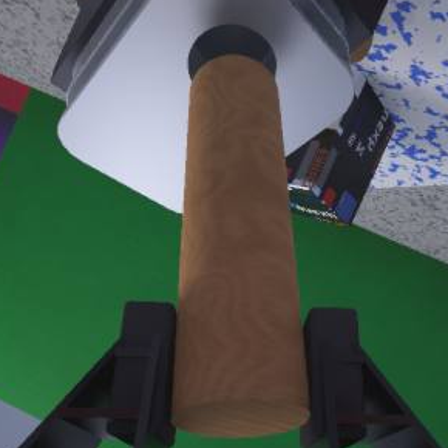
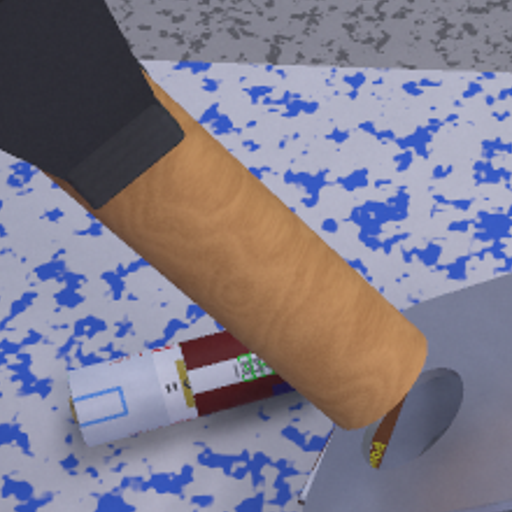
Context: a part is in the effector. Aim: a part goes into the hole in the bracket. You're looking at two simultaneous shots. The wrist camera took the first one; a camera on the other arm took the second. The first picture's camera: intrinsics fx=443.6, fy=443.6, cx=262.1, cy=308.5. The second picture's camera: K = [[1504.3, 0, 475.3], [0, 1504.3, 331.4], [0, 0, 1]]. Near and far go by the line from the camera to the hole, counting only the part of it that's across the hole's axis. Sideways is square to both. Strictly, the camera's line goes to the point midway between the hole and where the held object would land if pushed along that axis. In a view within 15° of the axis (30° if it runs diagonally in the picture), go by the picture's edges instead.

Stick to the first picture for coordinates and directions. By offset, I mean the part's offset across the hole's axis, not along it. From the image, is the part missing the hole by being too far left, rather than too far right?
No
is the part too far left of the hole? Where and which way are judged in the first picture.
no
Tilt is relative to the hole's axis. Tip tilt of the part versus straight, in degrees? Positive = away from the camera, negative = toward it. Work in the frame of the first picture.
+3°
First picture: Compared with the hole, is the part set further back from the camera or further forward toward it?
Further back
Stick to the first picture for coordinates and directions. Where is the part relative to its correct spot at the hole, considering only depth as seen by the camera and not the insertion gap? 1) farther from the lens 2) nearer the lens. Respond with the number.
1
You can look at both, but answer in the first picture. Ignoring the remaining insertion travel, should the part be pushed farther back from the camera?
No.
